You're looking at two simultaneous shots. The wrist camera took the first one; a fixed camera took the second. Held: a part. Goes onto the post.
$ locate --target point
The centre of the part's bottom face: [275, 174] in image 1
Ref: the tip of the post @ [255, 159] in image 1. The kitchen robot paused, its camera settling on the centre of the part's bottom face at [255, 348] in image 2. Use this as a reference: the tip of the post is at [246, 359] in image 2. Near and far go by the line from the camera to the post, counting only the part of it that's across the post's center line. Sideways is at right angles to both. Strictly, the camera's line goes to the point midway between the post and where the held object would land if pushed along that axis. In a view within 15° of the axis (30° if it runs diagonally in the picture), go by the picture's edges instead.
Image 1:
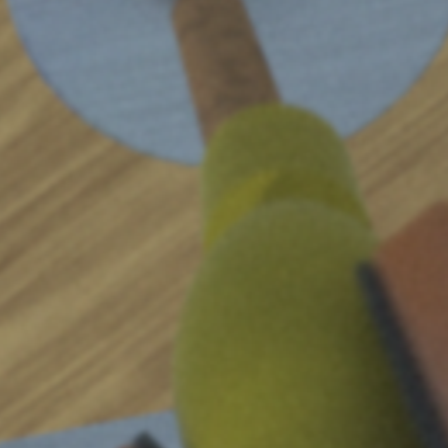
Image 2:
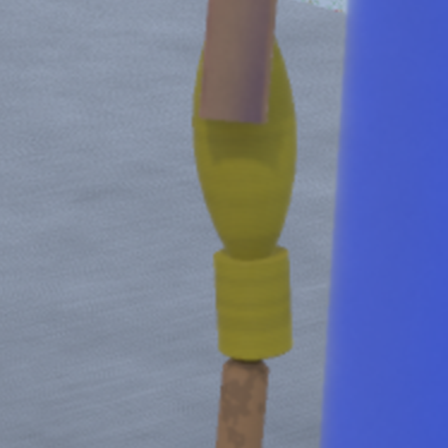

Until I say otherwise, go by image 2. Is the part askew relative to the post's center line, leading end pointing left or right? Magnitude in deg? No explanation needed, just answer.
Right, 8 degrees
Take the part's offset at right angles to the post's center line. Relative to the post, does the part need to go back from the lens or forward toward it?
Forward toward the lens, 0.7 mm.
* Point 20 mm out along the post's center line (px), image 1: [292, 272]
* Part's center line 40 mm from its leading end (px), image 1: [314, 395]
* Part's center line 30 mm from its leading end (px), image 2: [247, 178]
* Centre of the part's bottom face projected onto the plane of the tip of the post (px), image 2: [254, 358]
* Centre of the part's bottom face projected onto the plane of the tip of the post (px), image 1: [272, 164]
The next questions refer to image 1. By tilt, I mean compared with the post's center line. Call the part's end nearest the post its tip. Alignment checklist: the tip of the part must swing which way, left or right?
left
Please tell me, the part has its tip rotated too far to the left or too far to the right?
Too far to the right.
